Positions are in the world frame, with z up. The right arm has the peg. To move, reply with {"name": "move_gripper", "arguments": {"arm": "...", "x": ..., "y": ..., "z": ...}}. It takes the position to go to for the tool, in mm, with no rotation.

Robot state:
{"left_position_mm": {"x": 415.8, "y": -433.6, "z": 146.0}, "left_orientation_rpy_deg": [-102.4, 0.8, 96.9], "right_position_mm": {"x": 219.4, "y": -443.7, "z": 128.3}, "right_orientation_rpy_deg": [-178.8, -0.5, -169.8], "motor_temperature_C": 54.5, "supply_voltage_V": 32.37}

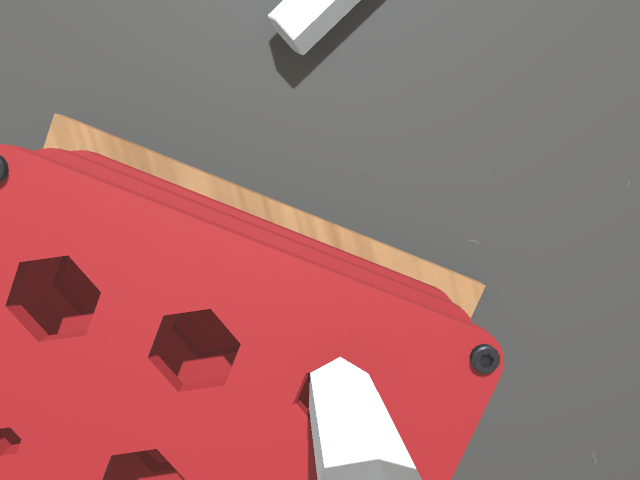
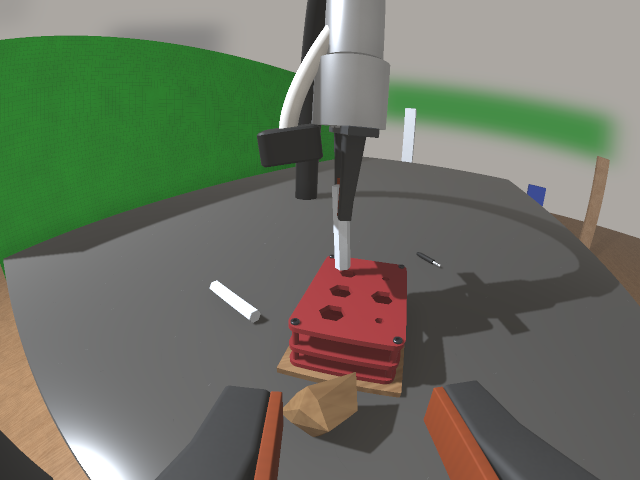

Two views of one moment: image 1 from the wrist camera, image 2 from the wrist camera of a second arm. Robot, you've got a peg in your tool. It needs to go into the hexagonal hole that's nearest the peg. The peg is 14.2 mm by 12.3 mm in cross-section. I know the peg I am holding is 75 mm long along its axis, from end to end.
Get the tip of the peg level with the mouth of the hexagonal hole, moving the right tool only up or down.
{"name": "move_gripper", "arguments": {"arm": "right", "x": 219.4, "y": -443.7, "z": 123.0}}
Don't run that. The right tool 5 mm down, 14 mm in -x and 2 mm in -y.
{"name": "move_gripper", "arguments": {"arm": "right", "x": 205.4, "y": -445.7, "z": 123.3}}
